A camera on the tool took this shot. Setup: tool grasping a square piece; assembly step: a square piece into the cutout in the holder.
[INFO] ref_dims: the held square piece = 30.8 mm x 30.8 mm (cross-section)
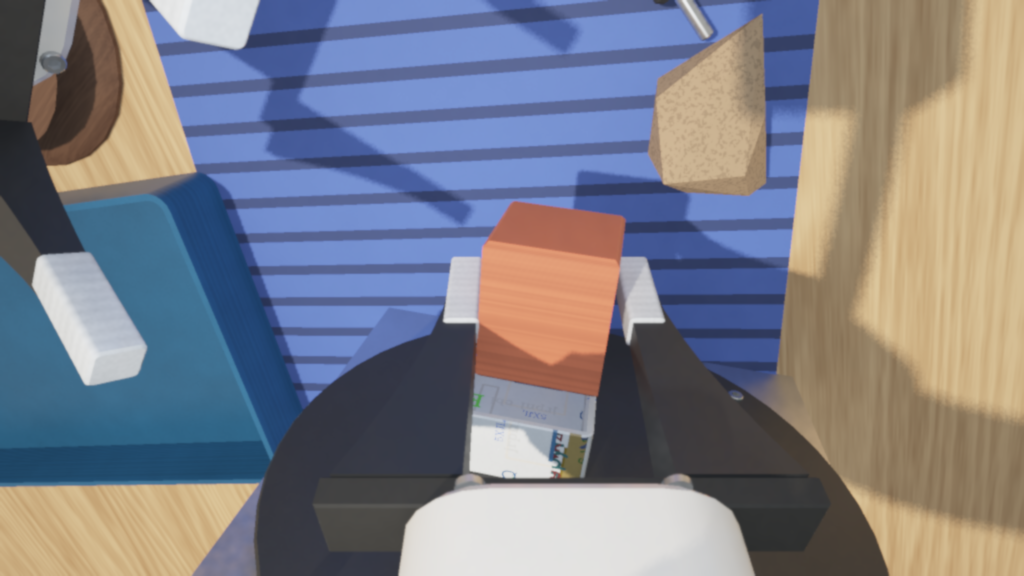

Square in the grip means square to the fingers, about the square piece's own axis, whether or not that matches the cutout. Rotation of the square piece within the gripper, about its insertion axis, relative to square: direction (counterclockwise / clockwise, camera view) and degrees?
clockwise, 12°

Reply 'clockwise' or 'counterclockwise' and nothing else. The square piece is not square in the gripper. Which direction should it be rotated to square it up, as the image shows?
counterclockwise

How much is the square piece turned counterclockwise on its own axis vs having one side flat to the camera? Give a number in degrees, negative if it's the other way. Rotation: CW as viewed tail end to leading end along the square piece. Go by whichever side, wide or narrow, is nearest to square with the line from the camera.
-5

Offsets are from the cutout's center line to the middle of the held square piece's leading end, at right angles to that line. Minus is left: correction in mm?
-4 mm

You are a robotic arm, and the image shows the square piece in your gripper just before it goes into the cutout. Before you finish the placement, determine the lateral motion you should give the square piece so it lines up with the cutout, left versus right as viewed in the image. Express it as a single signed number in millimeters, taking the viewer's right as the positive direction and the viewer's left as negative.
-4 mm

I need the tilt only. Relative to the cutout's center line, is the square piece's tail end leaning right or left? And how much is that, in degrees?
Left, 1 degree

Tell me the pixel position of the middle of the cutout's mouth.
[527, 379]

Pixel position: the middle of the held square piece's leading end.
[544, 355]

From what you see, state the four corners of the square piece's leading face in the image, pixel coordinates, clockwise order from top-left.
[504, 320], [601, 337], [592, 396], [480, 375]

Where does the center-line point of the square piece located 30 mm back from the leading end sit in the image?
[556, 254]

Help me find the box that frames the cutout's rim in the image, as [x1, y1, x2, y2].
[454, 338, 590, 429]

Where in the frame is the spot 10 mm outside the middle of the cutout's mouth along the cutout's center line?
[531, 349]

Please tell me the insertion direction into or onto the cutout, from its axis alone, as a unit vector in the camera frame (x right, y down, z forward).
[-0.10, 0.88, 0.46]

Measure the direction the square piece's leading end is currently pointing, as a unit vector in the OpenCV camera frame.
[-0.07, 0.88, 0.46]

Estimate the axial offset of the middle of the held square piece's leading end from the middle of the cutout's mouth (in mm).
8 mm

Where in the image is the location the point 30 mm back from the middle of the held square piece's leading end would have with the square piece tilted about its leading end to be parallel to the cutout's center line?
[559, 254]

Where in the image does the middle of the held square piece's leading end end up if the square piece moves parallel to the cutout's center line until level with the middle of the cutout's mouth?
[540, 380]

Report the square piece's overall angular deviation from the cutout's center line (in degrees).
2 degrees

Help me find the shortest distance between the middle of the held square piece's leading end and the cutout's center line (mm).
4 mm
